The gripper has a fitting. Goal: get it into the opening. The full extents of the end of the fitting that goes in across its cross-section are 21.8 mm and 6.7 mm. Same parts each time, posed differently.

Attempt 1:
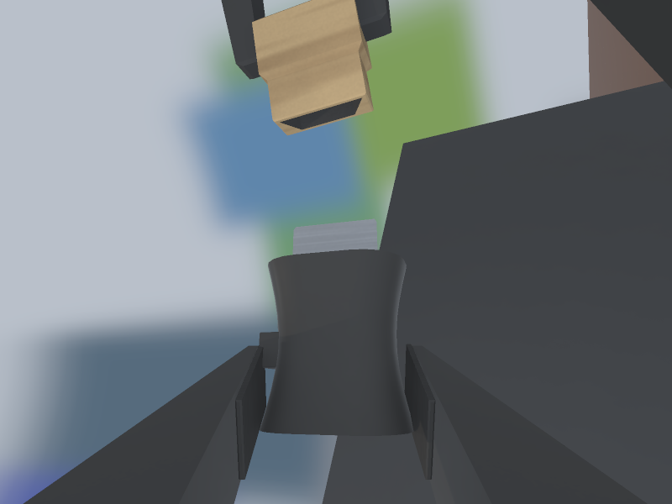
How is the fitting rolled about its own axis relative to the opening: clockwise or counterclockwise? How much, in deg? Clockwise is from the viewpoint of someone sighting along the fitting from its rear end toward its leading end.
1 deg clockwise
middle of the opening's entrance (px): [324, 116]
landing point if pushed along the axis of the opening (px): [321, 125]

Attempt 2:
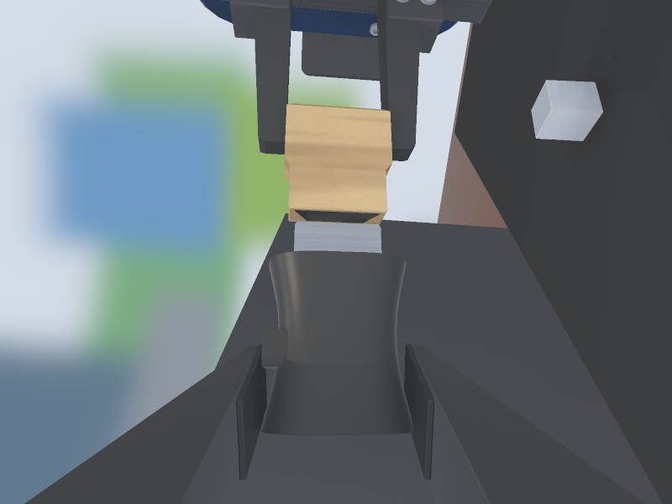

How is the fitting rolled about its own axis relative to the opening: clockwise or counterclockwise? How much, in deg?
0 deg
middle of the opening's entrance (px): [336, 217]
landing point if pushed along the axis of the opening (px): [336, 217]

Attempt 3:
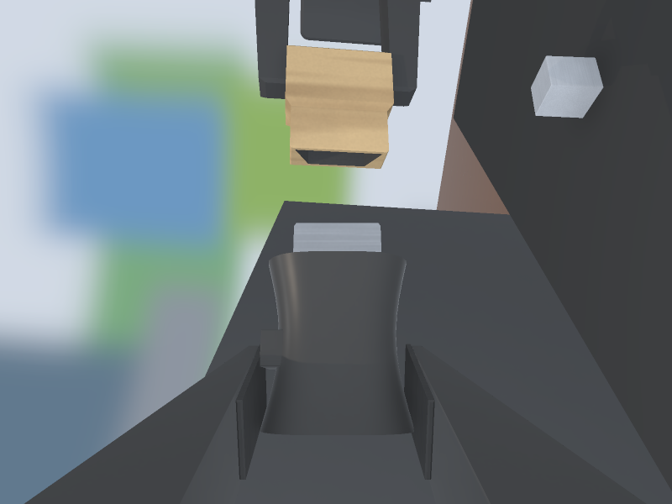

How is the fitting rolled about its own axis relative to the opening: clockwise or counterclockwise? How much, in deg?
6 deg counterclockwise
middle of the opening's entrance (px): [337, 158]
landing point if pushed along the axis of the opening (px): [336, 167]

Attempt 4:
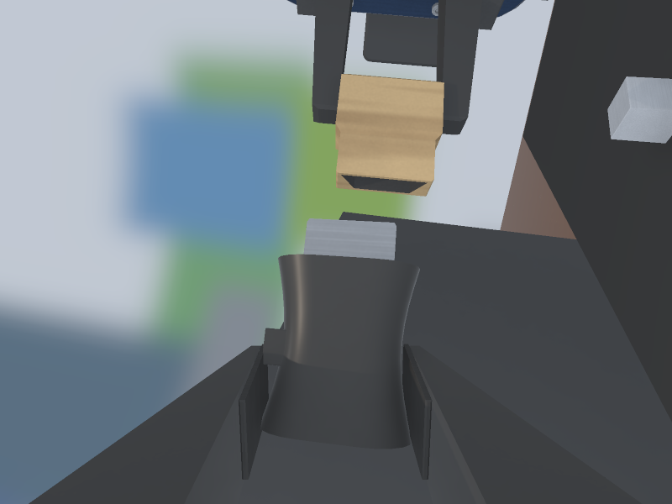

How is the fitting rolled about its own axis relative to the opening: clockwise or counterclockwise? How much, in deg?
7 deg counterclockwise
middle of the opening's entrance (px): [382, 184]
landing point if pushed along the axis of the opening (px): [357, 176]

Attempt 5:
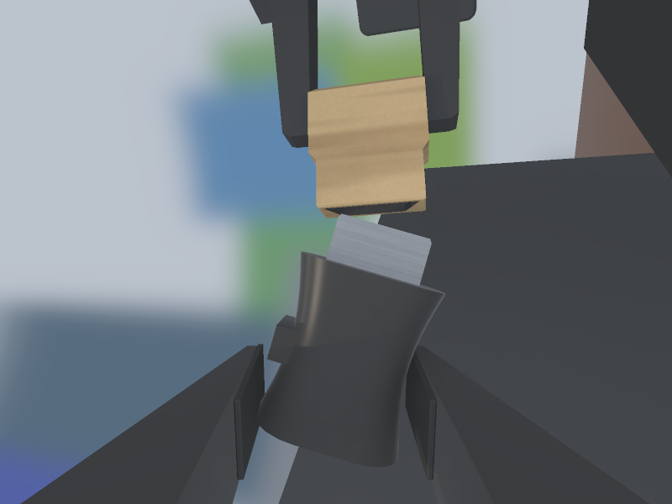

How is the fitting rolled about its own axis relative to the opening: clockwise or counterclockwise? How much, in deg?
11 deg clockwise
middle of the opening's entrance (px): [372, 209]
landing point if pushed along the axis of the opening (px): [383, 207]

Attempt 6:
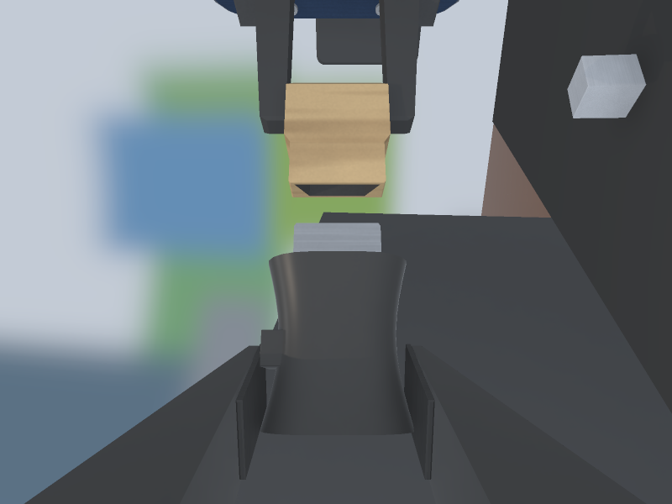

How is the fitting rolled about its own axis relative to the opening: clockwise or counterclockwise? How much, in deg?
0 deg
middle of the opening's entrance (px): [337, 190]
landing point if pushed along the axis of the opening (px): [337, 190]

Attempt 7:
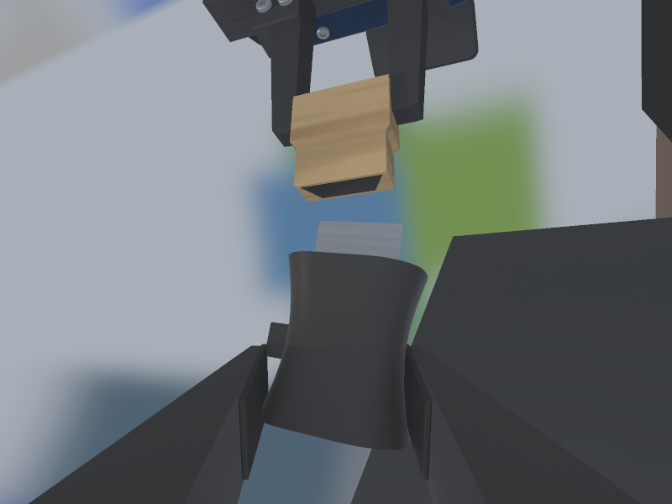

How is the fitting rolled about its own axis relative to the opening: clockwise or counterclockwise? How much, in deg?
0 deg
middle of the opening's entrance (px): [344, 188]
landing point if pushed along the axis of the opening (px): [364, 186]

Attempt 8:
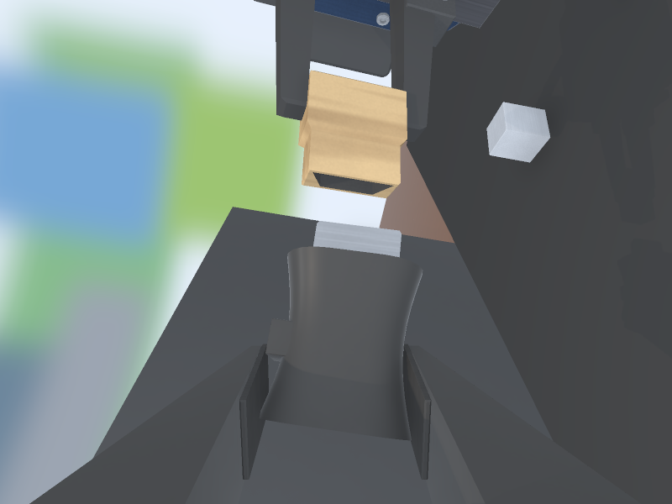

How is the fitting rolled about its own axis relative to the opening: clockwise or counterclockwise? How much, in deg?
15 deg counterclockwise
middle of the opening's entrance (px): [350, 185]
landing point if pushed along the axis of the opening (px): [359, 187]
